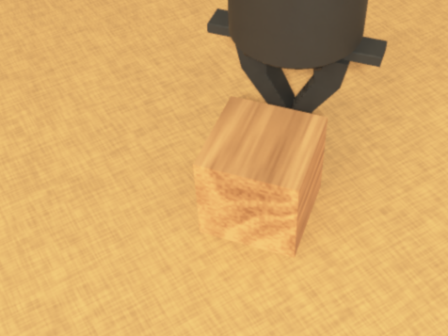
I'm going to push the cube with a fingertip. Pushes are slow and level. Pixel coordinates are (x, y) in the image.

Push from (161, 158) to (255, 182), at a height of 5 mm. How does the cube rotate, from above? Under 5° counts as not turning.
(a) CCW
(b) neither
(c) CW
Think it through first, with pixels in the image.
In the image, it goes mostly right.
The center of mass is at (262, 176). Projected to the push's height, it's at (262, 202).
The push's line passes above the center of mass.
Pushing right, above the center of mass, turns it clockwise.
Answer: c
